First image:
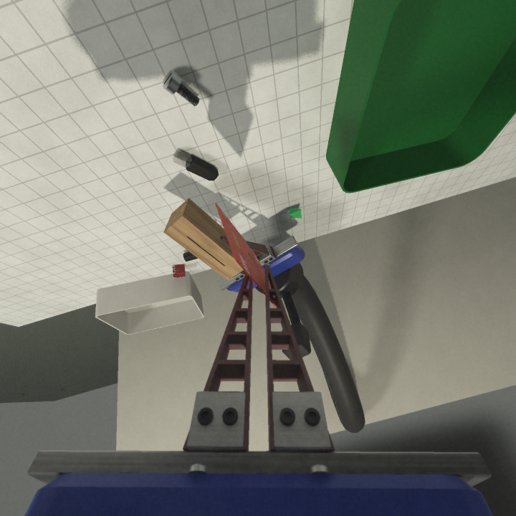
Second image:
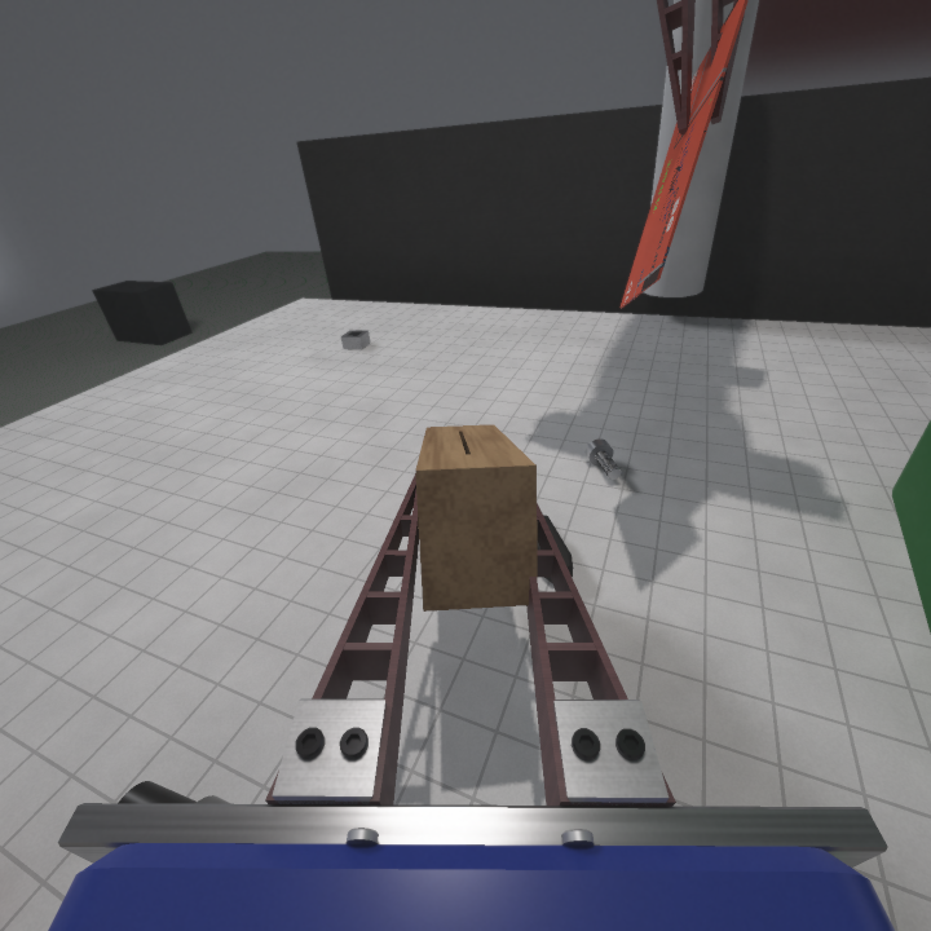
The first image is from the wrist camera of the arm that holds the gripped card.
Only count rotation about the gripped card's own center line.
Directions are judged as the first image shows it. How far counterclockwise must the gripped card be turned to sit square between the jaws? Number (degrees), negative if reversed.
-32
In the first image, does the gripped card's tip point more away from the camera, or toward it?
away
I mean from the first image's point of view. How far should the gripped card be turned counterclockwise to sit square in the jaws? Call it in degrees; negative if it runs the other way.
-32
